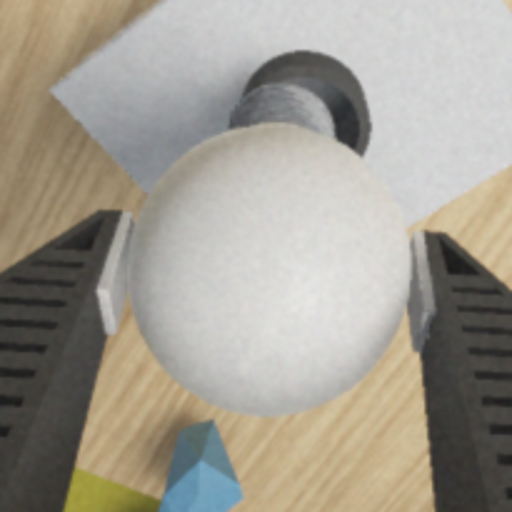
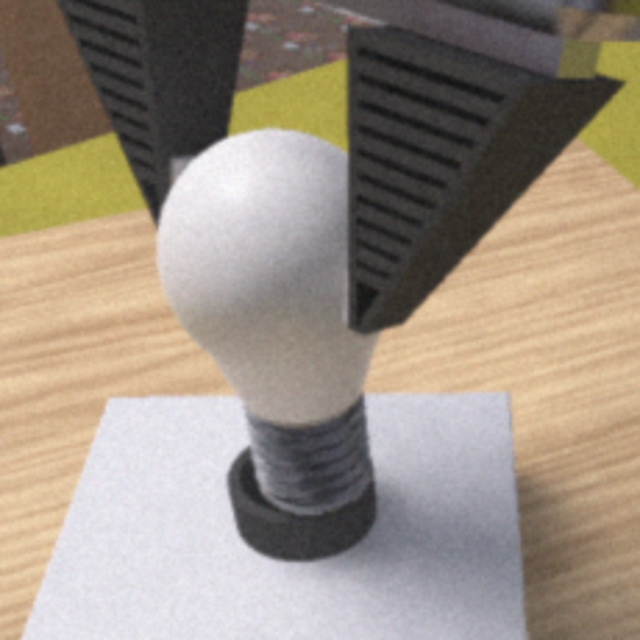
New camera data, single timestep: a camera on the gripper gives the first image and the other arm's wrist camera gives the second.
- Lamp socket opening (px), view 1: (303, 130)
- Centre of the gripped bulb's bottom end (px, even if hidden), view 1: (281, 130)
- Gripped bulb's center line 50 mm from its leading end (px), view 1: (272, 247)
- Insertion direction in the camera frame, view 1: [0.00, -0.37, 0.93]
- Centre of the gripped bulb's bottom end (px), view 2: (315, 478)
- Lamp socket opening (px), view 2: (300, 471)
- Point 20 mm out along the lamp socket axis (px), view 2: (288, 401)
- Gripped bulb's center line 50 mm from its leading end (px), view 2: (286, 281)
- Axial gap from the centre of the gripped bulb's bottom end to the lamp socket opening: 1.1 mm
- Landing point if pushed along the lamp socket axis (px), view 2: (316, 482)
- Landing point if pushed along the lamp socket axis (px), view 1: (281, 128)

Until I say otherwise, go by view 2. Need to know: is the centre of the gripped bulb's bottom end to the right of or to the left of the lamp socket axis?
Right

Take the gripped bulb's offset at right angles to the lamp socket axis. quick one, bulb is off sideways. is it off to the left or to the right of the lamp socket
to the right

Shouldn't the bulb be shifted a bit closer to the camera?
No

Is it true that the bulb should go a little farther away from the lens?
Yes
